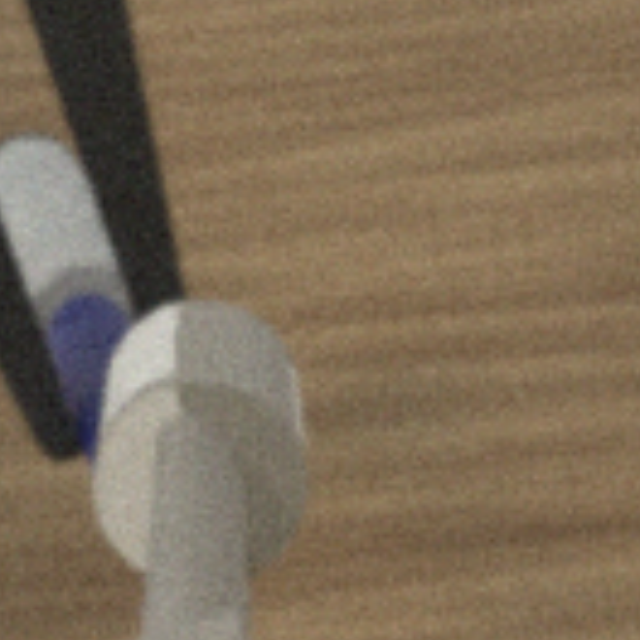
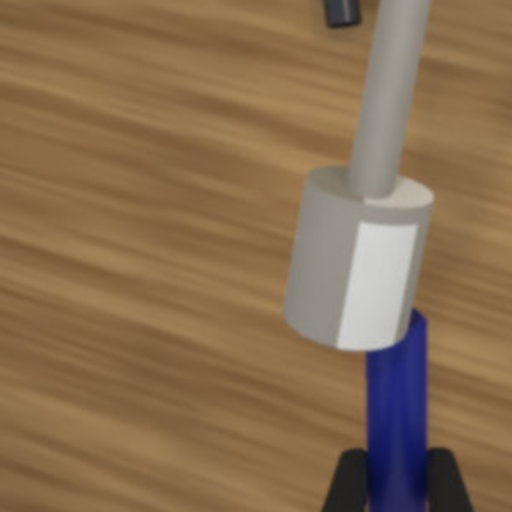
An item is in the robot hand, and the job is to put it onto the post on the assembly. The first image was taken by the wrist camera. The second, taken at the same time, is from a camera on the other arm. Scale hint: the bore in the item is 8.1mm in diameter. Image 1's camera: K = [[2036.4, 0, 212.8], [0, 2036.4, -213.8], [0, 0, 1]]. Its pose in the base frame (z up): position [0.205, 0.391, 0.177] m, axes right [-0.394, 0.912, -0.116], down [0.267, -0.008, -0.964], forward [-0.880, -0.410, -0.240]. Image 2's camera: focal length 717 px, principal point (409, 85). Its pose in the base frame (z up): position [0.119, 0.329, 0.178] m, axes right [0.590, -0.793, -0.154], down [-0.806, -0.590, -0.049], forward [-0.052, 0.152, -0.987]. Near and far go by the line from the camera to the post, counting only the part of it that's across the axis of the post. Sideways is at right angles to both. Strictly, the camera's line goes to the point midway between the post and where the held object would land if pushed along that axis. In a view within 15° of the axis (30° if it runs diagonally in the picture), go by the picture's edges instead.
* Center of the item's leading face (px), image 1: (202, 391)
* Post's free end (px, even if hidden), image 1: (158, 507)
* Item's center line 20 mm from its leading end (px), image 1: (199, 521)
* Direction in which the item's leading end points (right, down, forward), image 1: [0.00, -0.10, 1.00]
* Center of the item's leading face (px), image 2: (345, 319)
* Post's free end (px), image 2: (396, 316)
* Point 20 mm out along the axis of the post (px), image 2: (395, 153)
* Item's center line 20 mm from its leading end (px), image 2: (379, 139)
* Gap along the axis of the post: 4 mm
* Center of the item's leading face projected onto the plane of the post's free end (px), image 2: (345, 352)
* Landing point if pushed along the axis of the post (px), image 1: (193, 375)
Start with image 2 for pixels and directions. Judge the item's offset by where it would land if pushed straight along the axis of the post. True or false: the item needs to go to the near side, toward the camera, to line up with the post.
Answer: False
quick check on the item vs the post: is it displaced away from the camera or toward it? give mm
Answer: toward the camera, 8 mm
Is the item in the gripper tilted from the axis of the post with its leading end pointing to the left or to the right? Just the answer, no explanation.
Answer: Left
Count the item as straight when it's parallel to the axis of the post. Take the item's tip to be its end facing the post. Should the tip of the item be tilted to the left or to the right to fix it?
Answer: The tip should be tilted to the right.
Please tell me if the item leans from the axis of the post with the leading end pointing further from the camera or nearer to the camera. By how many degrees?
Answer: Nearer, 1°
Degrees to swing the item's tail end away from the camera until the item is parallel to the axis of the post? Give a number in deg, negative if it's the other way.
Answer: -1
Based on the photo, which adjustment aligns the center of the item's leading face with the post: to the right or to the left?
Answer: Right
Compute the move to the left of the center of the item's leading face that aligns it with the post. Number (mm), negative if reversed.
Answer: -6
